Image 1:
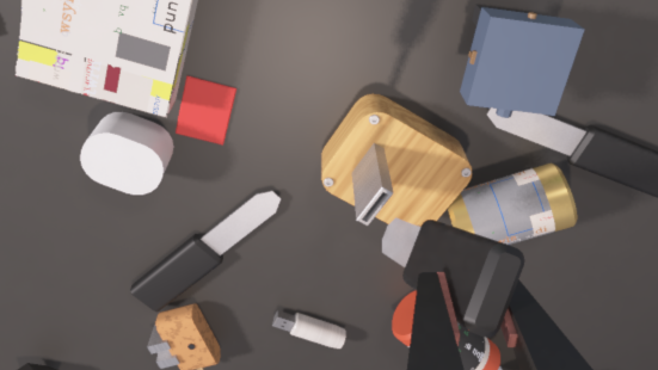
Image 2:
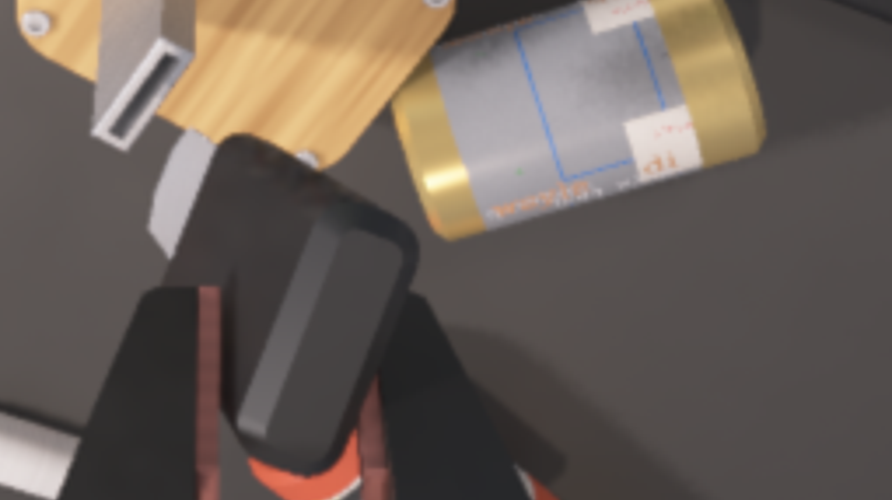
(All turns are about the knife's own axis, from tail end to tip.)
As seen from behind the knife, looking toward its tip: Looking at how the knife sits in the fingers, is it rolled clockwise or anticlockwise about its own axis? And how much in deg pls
21° clockwise

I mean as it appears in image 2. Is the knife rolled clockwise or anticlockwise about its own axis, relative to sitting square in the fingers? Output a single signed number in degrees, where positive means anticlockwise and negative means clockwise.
-21

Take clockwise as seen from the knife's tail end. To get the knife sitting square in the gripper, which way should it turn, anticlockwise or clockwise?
anticlockwise
